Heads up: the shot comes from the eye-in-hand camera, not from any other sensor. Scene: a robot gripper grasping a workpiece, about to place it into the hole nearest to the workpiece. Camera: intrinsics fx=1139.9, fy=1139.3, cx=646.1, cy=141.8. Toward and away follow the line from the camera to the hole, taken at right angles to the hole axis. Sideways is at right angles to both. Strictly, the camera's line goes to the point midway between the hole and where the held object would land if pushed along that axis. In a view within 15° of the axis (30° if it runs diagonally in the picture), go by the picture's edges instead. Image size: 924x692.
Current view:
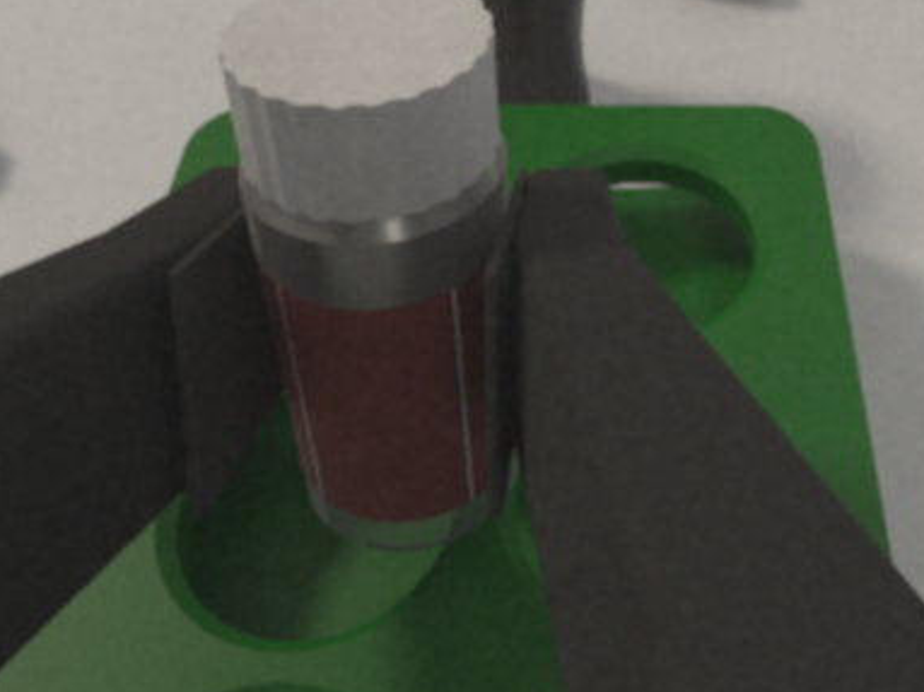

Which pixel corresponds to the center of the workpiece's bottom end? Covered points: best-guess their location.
[416, 470]
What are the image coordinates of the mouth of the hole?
[316, 493]
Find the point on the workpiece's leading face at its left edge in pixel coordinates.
[329, 499]
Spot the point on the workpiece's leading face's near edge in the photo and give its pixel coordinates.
[442, 539]
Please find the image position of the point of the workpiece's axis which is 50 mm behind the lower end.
[371, 129]
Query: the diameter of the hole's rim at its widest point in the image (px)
298 px
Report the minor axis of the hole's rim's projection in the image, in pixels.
241 px
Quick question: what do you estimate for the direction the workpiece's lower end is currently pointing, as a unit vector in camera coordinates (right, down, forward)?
[-0.04, 0.80, 0.60]
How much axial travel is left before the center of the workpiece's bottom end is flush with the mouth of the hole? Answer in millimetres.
4 mm
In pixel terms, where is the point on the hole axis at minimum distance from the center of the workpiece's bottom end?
[309, 475]
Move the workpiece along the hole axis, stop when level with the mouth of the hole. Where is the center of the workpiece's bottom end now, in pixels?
[420, 488]
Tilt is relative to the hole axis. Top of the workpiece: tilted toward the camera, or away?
Away
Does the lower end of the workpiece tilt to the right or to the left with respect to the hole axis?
left
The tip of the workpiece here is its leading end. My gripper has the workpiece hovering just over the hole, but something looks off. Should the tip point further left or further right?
Further right.
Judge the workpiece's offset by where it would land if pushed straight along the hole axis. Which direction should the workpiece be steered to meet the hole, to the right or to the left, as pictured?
It should be steered to the left.
